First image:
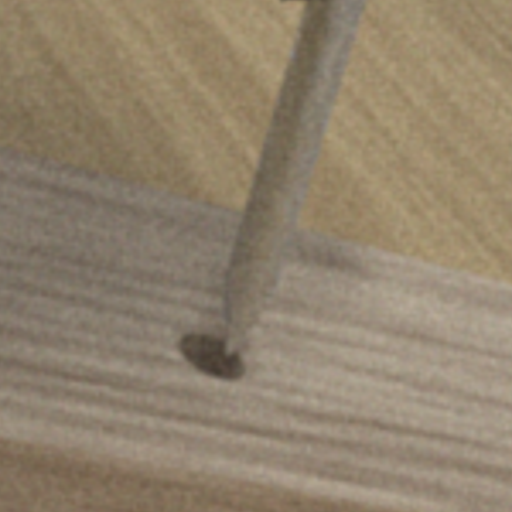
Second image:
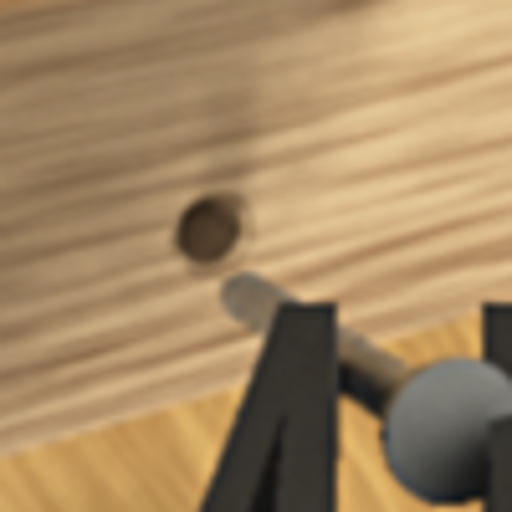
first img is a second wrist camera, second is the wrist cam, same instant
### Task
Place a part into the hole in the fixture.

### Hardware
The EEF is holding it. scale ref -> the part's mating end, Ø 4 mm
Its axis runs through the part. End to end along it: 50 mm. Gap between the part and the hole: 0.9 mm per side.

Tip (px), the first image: [229, 352]
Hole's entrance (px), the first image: [216, 348]
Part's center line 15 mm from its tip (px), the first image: [279, 186]
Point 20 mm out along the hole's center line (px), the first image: [319, 155]
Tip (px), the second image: [225, 282]
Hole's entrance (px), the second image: [213, 233]
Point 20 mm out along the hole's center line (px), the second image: [322, 302]
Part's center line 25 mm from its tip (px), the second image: [322, 346]
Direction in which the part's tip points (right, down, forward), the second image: [-0.35, -0.07, 0.93]
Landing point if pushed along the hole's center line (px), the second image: [212, 274]
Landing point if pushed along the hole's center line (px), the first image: [216, 375]
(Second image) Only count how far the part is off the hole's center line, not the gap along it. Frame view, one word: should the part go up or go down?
up
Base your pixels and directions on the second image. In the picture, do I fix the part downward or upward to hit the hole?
Fix it upward in the picture.
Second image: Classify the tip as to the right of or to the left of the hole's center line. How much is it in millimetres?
0.2 mm left
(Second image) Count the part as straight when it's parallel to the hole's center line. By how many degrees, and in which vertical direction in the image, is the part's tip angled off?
7° down
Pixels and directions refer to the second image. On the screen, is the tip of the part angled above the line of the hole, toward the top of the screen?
No
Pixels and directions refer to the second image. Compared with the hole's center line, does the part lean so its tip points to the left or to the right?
Right
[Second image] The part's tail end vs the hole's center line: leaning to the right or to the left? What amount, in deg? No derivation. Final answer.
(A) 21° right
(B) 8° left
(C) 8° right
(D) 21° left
B
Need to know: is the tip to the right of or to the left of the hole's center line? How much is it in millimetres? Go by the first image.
1.0 mm right
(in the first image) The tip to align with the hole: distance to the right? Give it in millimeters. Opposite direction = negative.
-1.0
